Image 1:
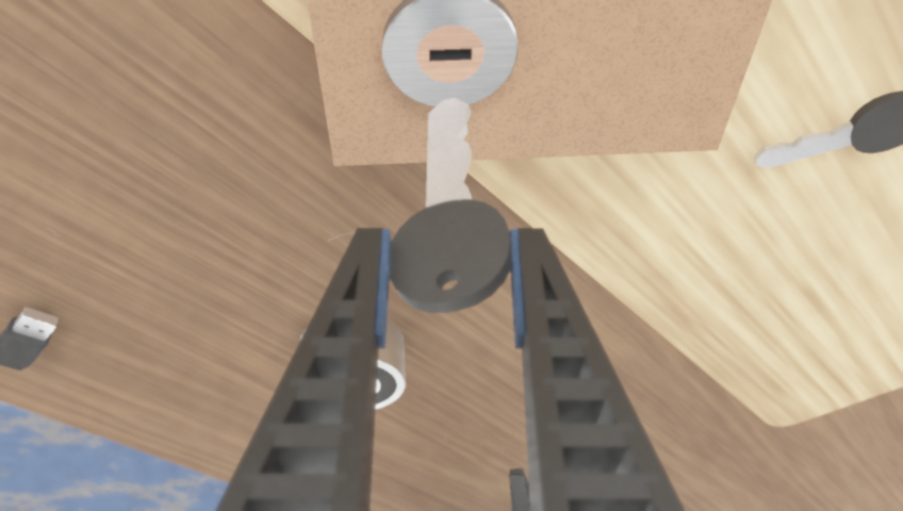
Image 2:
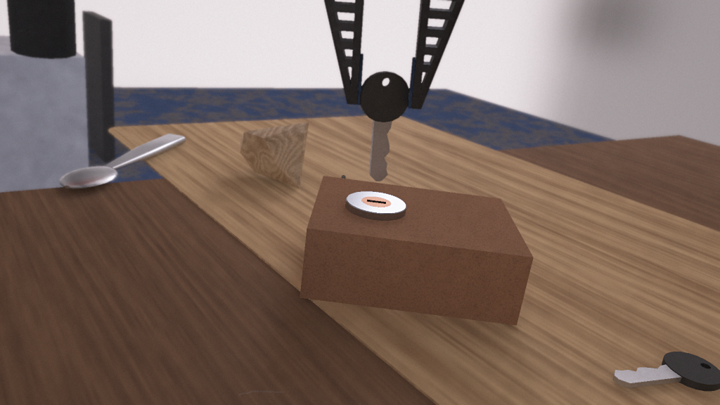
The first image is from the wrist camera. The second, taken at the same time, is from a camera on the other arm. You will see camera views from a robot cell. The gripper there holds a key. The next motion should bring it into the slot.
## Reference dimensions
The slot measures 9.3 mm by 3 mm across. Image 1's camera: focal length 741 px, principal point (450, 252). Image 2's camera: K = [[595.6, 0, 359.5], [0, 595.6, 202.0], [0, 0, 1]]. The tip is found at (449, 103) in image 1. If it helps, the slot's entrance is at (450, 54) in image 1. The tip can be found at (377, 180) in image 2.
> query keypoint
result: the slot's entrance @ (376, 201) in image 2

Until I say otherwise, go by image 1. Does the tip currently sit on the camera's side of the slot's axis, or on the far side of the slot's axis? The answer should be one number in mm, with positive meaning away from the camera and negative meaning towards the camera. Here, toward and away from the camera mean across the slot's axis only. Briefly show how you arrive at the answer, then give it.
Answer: Image 1: tip at (449, 103), slot at (450, 54)
Image 2: tip at (377, 180), slot at (376, 201)
Let g be the gap along the axis, d the offset away from image 1's camera, and s the offset to the right in image 1
s ≈ -1.1 mm
In image 1 it looks 9.8 mm out along the axis: 0.57 g + 0.82 d = 9.8
In image 2 it looks 10.1 mm out along the axis: 0.94 g - 0.34 d + 0.04 s = 10.1
Solving: g = 12.1 mm, d = 3.6 mm
Answer: 3.6
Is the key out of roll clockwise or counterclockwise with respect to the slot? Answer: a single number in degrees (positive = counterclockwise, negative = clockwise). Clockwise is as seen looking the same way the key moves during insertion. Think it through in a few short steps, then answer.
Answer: Across its tip, its midline runs from (444, 104) to (455, 101)
Matched to the slot, that would run from (443, 103) to (456, 103)
So it's rolled about 17° counterclockwise
Answer: 17
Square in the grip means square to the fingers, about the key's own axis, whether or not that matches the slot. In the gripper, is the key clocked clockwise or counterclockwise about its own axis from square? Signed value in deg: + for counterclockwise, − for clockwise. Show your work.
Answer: Across its tip, its midline runs from (444, 104) to (455, 101)
Square in the fingers, that would run from (443, 103) to (456, 103)
So it's rolled about 17° counterclockwise
Answer: 17
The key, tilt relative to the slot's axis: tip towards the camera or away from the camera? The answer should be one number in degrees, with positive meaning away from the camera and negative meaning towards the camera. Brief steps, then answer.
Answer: If it were straight, the key would be seen about 39° from end-on
It's seen about 41° from end-on
Its back end leans 41 - 39 = 2° away from the camera, so its tip points towards the camera
Answer: -2
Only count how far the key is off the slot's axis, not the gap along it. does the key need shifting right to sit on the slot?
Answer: yes
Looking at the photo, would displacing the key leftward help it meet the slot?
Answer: No
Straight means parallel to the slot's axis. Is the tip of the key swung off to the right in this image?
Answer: Yes.
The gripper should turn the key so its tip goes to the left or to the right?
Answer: So the tip goes to the left.
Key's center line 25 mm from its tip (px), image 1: (449, 191)
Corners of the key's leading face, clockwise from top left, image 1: (442, 100), (454, 97), (457, 105), (445, 108)
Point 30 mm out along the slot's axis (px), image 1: (459, 147)
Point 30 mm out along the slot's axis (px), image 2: (384, 142)
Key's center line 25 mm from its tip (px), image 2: (382, 129)
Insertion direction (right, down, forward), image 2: [-0.12, 0.93, 0.34]
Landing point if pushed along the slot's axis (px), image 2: (374, 204)
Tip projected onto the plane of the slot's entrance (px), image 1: (446, 68)
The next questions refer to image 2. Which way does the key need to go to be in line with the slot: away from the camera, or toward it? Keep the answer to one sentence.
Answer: It needs to go away from the camera.
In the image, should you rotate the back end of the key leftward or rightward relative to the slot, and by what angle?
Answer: Rightward, 3°
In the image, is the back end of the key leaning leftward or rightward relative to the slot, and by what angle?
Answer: Leftward, 3°
